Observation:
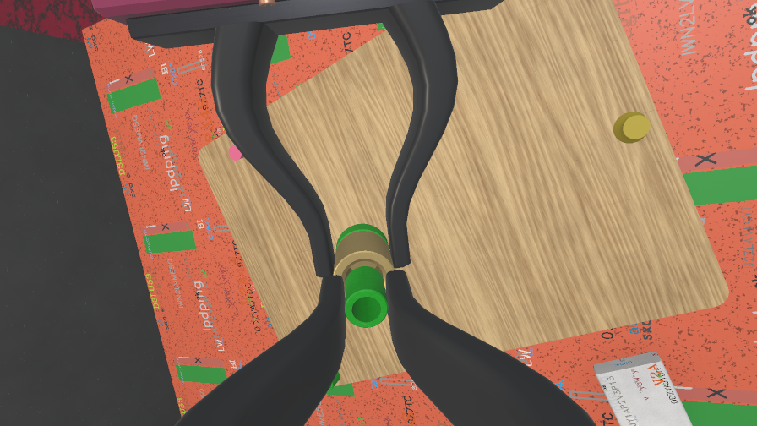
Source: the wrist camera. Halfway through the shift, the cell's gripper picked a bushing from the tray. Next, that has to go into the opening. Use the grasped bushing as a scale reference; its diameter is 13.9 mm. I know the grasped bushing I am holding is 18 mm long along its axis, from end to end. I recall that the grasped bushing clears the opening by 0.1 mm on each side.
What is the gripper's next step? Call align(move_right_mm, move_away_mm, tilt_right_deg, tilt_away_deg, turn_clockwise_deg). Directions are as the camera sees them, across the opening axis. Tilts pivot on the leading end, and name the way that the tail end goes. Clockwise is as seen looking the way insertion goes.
align(-0.1, 0.0, 0, 0, 0)

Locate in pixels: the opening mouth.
(364, 280)

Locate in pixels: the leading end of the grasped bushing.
(364, 283)

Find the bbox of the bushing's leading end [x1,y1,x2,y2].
[345, 266, 383, 300]

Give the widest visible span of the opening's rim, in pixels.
38 px

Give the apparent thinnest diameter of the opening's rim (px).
35 px

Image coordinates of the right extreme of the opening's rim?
(383, 279)

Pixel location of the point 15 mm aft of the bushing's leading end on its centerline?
(366, 305)

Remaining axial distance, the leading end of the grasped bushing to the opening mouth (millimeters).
2.5 mm

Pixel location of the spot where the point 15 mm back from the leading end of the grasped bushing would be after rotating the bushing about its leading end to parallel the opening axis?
(366, 305)
